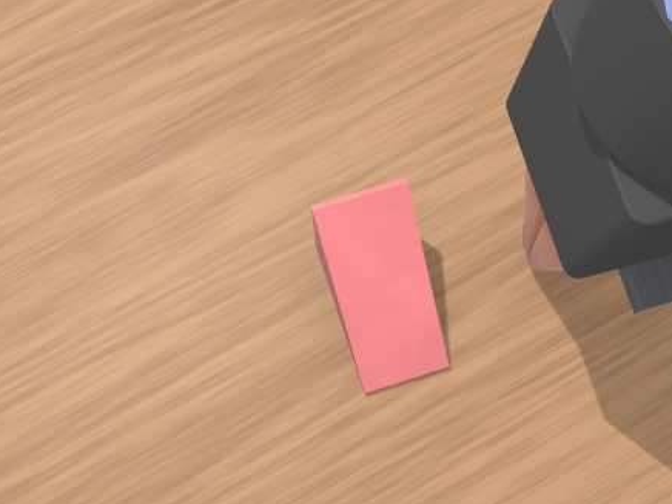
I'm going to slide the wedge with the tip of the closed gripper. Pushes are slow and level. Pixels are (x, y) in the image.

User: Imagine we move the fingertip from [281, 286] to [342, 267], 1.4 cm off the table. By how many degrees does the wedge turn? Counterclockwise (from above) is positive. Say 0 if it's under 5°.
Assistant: -10

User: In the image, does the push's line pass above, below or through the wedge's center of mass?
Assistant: Above it

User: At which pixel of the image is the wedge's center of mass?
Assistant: [375, 273]

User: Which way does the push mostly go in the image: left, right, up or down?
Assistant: right
